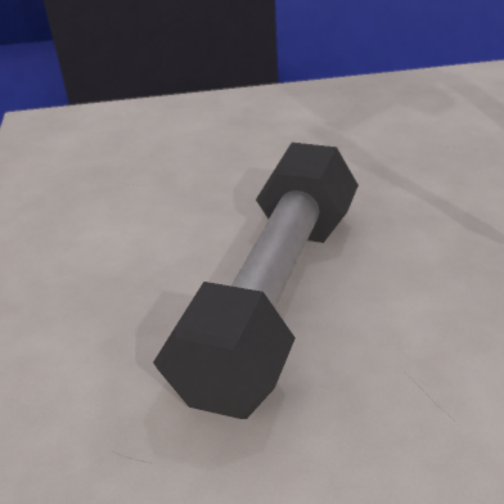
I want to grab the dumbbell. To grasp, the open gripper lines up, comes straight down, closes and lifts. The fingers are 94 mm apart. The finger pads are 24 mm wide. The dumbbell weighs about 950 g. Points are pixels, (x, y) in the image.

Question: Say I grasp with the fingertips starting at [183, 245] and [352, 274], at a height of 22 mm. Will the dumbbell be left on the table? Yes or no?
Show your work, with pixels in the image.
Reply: Way in: clear.
The fingers overlap it by 14 mm from their tips.
Width at the pads: 23 mm
Once gripped, the pads press on it head-on.
Weight: about 950 g
Center of mass: [272, 259], 2 mm horizontally from the middle of where it's gripped
The pads can hold that.
Answer: No
